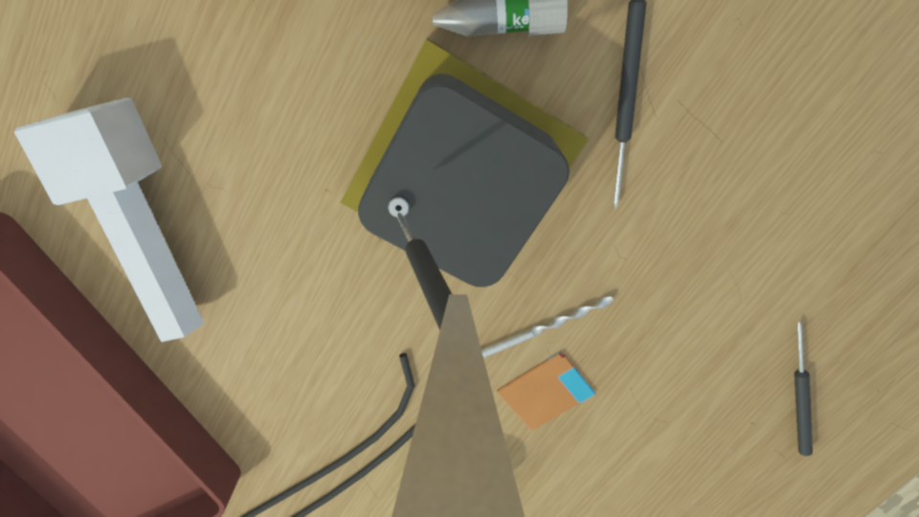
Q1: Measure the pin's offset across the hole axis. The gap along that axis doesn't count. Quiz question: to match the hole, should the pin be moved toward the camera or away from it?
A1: Away from it

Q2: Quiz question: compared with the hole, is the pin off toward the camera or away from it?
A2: Toward it

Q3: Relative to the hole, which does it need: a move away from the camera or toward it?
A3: away

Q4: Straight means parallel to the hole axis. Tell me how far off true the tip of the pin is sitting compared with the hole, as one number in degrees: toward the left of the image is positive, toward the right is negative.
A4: 15°
